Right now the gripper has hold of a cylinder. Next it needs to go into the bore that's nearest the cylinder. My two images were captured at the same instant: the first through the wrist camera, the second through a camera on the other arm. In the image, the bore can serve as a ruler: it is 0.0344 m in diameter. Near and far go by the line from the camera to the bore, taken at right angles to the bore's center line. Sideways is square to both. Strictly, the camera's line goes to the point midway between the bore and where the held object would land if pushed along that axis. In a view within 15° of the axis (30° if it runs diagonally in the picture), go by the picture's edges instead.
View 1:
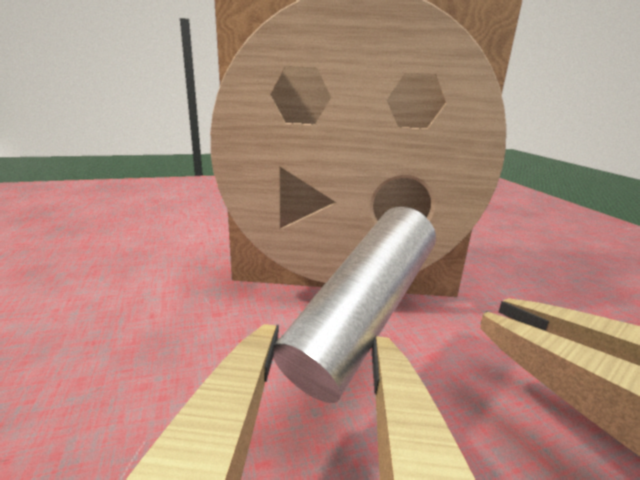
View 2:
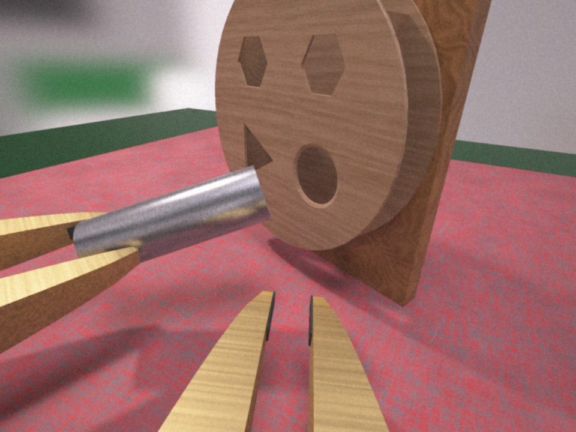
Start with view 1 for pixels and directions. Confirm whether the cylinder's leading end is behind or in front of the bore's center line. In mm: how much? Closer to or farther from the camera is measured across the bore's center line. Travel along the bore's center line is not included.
Behind, 0.9 mm
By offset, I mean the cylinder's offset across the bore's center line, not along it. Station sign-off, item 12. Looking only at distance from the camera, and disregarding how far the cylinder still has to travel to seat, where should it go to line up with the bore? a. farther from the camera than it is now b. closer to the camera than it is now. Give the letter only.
b
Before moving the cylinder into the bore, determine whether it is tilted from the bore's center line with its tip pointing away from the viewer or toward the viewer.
Toward
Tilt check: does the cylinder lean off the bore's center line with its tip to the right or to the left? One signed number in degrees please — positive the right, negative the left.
+34
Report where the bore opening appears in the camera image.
(402, 206)
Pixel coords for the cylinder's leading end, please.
(407, 232)
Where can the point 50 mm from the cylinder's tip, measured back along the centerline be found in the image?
(360, 297)
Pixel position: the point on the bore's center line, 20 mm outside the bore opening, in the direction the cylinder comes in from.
(406, 218)
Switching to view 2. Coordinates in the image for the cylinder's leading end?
(262, 192)
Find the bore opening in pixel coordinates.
(314, 176)
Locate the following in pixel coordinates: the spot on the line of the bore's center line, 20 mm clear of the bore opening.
(288, 183)
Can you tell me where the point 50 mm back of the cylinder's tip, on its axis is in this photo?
(171, 222)
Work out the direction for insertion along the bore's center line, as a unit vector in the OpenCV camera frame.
[0.76, -0.27, 0.59]
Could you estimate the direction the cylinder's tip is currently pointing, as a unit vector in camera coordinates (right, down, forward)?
[0.95, -0.32, 0.04]
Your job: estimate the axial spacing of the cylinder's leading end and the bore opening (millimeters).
36.2 mm
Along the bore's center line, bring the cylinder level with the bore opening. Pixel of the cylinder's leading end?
(312, 178)
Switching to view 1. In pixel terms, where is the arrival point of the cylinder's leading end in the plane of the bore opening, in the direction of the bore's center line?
(398, 209)
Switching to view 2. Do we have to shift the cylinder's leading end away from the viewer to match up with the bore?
No
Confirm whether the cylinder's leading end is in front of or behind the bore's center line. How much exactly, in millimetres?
Behind, 2.5 mm
